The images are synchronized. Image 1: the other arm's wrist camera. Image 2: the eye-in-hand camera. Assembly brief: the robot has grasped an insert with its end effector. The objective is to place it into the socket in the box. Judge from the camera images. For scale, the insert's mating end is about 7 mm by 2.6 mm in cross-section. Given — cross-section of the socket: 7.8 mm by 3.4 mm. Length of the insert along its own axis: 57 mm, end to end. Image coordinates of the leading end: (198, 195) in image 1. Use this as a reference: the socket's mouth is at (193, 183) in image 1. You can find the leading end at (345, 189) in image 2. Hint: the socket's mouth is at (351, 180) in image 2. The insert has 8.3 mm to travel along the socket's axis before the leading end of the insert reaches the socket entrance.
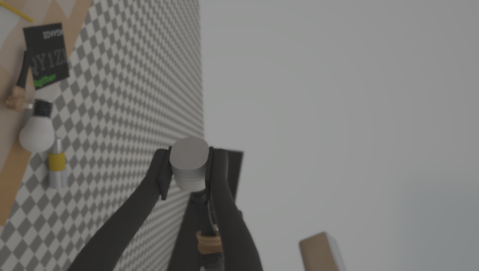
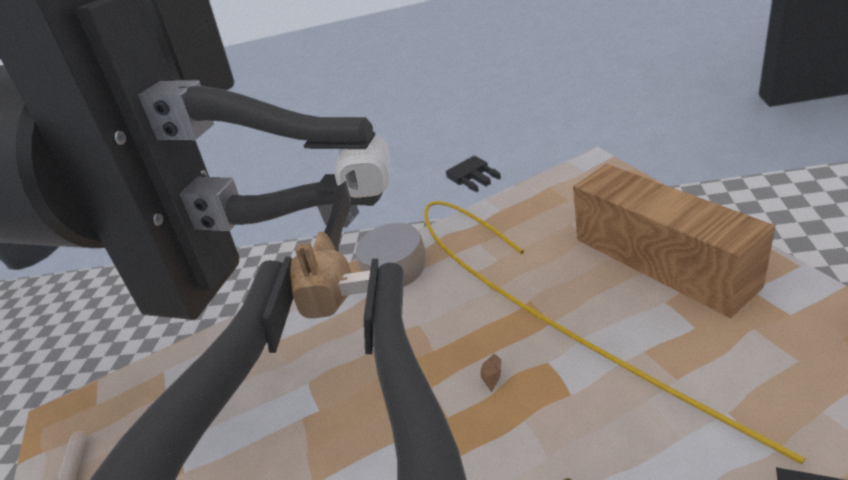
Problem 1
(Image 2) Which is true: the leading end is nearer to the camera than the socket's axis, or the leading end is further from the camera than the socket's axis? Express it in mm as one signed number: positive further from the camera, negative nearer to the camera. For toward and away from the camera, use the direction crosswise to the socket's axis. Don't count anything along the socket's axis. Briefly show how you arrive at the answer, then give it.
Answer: Image 2: leading end at (345, 189), socket at (351, 180)
Image 1: leading end at (198, 195), socket at (193, 183)
Let g be the gap along the axis, d the offset away from image 2's camera, and s the offset to the right in image 2
s ≈ -1.6 mm
In image 2 it looks 3.2 mm out along the axis: 0.51 g + 0.86 d + 0.01 s = 3.2
In image 1 it looks 1.2 mm across the axis (right is positive): -1.0 d - 0.08 s = 1.2
Solving: g = 8.1 mm, d = -1.1 mm
Answer: -1.1
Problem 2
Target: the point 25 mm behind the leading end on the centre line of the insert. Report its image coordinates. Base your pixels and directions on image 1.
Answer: (205, 222)
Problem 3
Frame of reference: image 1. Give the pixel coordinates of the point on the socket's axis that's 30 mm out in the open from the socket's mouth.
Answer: (199, 216)
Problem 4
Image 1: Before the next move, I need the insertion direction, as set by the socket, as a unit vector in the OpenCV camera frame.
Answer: [0.00, -0.69, -0.73]
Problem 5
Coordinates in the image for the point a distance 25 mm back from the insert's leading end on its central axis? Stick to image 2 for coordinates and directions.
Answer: (334, 230)
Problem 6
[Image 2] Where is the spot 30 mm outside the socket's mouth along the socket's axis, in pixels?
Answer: (343, 232)
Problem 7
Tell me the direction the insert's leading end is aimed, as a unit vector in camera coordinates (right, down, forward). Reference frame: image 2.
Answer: [0.00, -0.53, 0.85]
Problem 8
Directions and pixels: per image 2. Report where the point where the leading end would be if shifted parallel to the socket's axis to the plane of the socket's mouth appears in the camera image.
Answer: (347, 176)
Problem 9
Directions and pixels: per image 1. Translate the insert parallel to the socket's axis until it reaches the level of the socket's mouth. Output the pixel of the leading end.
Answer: (196, 185)
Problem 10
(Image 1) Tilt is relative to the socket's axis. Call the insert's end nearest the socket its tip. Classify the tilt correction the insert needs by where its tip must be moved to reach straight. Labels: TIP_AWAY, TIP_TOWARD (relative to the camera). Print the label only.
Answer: TIP_TOWARD
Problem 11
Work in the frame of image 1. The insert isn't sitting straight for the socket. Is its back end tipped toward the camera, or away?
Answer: Toward
